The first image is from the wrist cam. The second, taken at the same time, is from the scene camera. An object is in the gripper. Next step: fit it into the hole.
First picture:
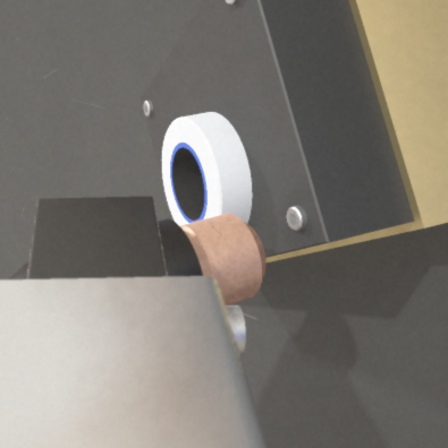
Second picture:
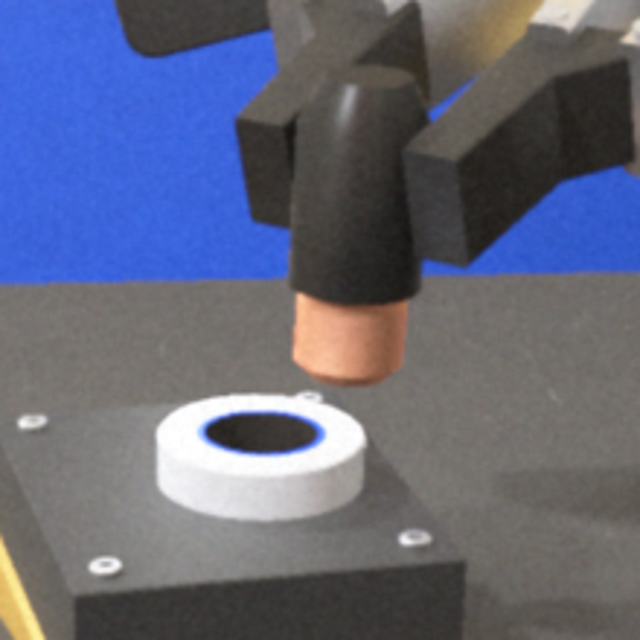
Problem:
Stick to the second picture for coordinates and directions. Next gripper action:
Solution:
Move the object 12.1 mm left and 23.3 mm toward the camera. Then push it straight in.
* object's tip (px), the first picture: (248, 252)
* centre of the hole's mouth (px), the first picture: (187, 184)
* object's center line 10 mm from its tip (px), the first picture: (199, 266)
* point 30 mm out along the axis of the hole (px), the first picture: (57, 212)
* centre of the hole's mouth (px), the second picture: (261, 432)
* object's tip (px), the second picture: (347, 374)
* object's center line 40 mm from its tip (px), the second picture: (366, 109)
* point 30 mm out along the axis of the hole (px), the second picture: (266, 229)
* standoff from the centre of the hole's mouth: 0.3 mm
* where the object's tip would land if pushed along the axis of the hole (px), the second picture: (346, 376)
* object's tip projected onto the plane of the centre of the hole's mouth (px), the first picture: (249, 251)

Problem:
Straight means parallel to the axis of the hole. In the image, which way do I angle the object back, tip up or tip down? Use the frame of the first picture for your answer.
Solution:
Tip down
